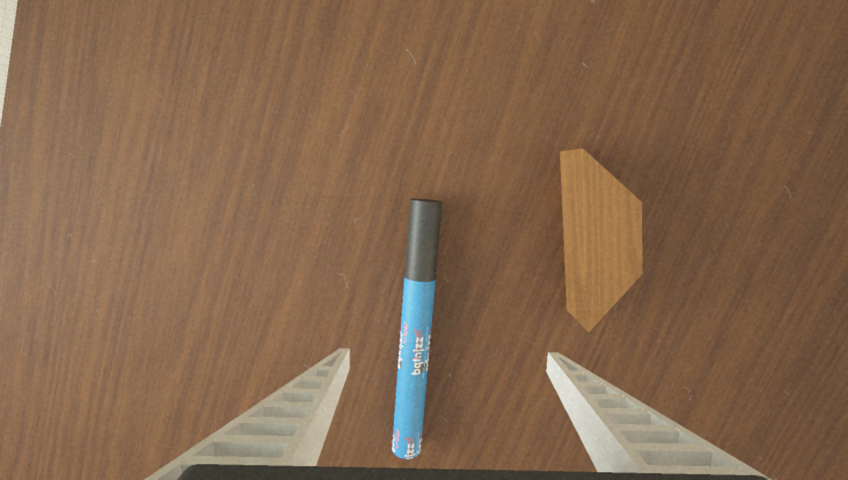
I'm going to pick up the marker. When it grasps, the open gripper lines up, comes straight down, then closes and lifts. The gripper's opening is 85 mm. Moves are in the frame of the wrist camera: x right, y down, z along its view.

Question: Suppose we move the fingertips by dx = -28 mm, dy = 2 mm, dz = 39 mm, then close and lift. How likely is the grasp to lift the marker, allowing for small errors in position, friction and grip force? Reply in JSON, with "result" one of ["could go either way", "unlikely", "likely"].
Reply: {"result": "could go either way"}

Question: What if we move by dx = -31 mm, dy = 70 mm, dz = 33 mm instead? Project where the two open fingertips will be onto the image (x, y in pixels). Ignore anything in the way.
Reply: [302, 475] and [467, 479]

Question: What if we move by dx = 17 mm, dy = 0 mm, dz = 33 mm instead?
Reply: [395, 338] and [560, 341]

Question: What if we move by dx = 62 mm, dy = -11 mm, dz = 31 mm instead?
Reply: [481, 317] and [648, 320]

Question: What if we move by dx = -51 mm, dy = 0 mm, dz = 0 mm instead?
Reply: [230, 358] and [427, 362]

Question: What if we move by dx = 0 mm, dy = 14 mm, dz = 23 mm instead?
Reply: [358, 372] and [532, 375]

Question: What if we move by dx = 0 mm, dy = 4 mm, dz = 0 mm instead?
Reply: [349, 368] and [547, 371]
